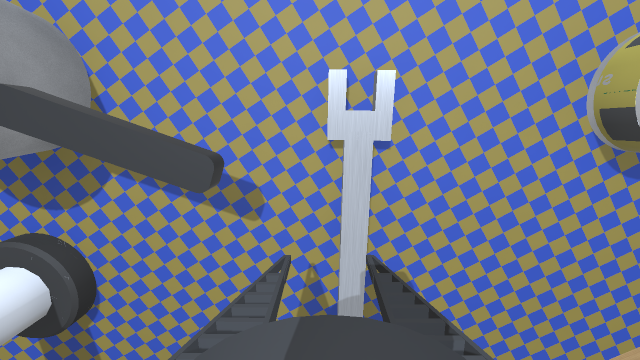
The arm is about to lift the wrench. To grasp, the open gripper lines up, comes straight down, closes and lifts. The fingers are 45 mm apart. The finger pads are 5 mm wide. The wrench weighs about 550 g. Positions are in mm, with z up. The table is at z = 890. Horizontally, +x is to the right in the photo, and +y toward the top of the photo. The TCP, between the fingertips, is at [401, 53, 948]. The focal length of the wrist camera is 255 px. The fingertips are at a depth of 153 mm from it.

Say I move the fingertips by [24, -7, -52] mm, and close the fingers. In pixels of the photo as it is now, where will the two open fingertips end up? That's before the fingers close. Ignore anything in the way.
[329, 234] and [386, 234]

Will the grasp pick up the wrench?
Yes.

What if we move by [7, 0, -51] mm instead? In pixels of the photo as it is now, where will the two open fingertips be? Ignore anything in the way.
[308, 226] and [365, 225]

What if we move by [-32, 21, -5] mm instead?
[238, 222] and [312, 221]
